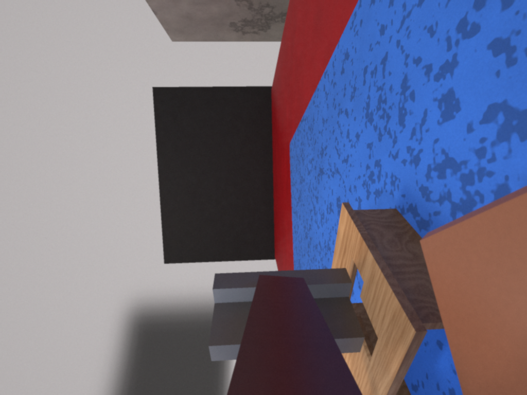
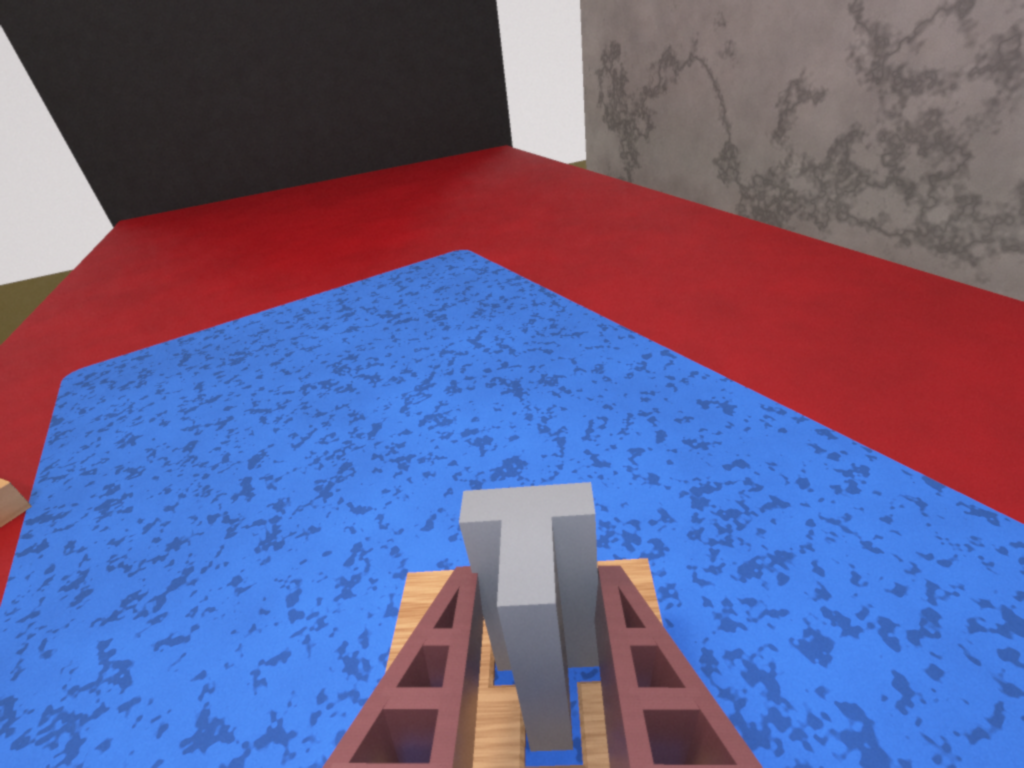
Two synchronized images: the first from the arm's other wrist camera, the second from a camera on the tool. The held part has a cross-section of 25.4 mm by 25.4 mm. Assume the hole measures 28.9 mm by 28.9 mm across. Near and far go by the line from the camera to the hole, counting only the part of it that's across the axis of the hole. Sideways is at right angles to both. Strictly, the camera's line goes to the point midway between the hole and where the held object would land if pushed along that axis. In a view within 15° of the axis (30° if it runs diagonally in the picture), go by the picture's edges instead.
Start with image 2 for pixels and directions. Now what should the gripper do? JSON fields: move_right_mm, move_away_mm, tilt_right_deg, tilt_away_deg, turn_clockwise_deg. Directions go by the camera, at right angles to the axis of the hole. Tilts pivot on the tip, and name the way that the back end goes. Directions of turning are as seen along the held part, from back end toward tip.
{"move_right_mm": 0.1, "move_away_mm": 0.5, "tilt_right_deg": 0, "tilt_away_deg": 0, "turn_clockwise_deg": 0}
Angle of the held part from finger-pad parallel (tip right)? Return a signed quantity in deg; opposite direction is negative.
4.6
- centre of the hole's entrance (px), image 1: (358, 312)
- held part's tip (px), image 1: (350, 313)
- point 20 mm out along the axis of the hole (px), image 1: (309, 314)
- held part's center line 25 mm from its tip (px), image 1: (289, 317)
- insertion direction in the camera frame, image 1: [1.00, -0.03, 0.05]
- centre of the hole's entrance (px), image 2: (550, 693)
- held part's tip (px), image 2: (549, 688)
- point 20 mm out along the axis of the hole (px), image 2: (543, 648)
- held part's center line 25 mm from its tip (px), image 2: (540, 630)
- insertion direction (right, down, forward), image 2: [0.11, 0.82, 0.56]
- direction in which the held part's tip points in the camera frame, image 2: [0.11, 0.82, 0.56]
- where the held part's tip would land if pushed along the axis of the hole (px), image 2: (550, 695)
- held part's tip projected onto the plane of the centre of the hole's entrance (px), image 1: (358, 313)
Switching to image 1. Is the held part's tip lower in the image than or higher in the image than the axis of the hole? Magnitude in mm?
0.4 mm lower
